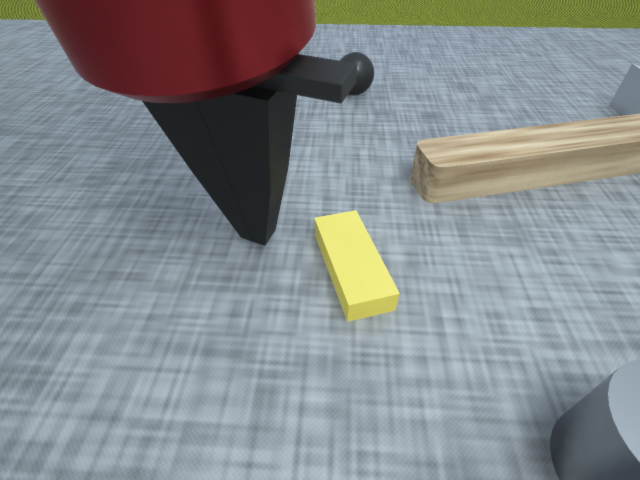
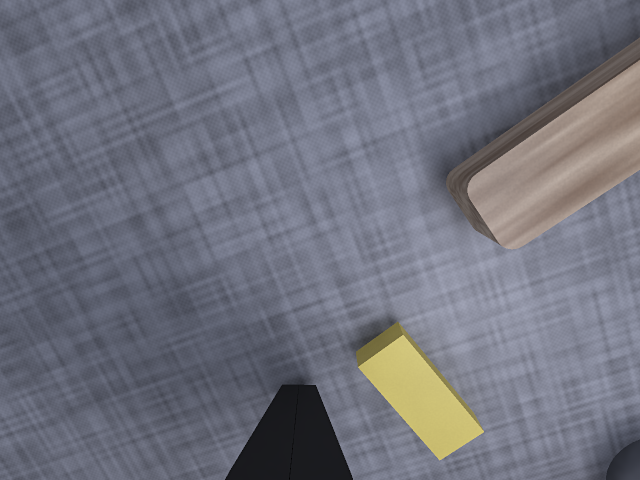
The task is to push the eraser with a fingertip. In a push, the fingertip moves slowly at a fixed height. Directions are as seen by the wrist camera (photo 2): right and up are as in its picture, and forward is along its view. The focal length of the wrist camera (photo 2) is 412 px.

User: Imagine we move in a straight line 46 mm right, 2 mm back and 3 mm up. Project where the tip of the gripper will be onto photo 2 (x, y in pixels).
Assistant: [416, 385]

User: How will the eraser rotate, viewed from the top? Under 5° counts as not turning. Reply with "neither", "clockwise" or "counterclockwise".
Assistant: clockwise

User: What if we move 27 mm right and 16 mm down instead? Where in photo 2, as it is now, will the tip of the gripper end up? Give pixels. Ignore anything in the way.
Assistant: [367, 434]

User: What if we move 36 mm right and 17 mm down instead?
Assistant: [391, 436]
